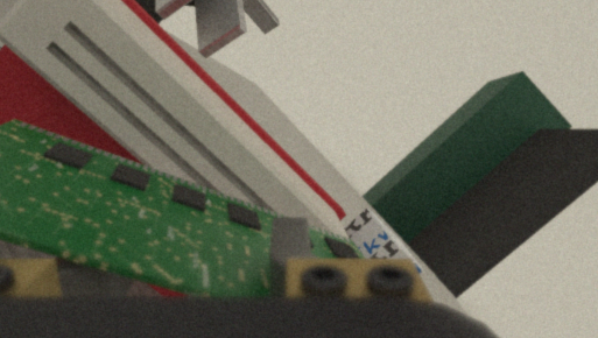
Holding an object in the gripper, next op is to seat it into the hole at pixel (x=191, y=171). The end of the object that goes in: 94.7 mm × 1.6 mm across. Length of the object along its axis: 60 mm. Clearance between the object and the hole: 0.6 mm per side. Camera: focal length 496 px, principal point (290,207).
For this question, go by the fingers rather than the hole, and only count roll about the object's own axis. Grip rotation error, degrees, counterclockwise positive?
-24°
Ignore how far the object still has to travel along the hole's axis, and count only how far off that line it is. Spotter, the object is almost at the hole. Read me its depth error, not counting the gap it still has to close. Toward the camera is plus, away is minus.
-1.2 mm
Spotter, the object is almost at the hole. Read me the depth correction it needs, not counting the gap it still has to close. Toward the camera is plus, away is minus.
+1.2 mm
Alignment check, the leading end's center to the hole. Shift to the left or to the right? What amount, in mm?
Left, 2.8 mm
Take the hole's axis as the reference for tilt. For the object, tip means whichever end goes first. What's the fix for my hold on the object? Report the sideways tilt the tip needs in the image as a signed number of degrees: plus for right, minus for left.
2°
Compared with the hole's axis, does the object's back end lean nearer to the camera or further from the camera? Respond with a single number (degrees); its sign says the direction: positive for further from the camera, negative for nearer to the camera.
-3
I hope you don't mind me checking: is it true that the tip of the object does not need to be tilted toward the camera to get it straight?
No
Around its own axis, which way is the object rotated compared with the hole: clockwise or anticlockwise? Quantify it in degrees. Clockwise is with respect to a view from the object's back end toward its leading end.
Anticlockwise, 23 degrees
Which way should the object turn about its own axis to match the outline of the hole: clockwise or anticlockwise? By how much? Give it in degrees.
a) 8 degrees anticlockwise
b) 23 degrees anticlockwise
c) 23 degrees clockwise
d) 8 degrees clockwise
c
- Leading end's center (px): (198,187)
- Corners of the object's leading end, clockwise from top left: (25,122), (344,236), (342,241), (23,128)
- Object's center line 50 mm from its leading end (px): (196,265)
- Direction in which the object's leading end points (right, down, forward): [-0.17, -0.32, 0.93]
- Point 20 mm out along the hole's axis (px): (185,195)
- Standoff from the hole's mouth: 8.8 mm
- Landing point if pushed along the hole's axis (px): (200,177)
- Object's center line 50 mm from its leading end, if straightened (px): (183,277)
